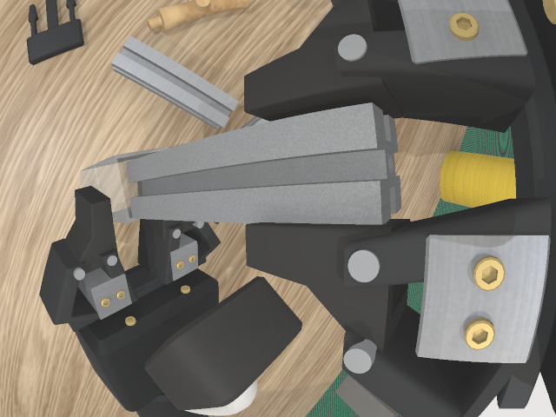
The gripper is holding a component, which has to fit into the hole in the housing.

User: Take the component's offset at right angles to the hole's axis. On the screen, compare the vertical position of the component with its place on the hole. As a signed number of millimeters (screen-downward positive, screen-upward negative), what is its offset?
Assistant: +2.0 mm

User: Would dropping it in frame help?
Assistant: No

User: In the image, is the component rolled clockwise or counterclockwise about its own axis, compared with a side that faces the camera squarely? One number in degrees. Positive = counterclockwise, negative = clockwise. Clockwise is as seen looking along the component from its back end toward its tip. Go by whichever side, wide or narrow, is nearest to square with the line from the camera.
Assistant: 0

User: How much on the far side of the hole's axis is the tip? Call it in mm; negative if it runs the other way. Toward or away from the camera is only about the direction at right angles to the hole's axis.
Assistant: 1.6

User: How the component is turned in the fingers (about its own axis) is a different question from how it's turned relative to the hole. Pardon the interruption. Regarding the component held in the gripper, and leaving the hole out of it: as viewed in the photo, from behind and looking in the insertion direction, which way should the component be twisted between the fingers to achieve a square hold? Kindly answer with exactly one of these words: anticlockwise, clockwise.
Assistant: clockwise

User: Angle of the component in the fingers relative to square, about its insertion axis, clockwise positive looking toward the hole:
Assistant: -7°

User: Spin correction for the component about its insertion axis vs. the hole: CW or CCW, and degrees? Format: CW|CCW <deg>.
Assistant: CCW 7

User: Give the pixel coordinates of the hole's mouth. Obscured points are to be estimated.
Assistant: (148, 182)

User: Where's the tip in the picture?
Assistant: (152, 187)

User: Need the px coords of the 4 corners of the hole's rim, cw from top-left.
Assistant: (117, 158), (165, 150), (176, 203), (129, 218)

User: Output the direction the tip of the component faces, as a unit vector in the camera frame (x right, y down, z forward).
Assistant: [-0.82, 0.01, 0.57]

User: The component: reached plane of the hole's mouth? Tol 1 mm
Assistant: Yes

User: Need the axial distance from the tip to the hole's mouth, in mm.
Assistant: 0.2 mm

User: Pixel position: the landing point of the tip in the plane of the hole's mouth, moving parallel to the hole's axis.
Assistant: (152, 187)

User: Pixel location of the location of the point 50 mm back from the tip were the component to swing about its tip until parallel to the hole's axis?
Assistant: (255, 175)
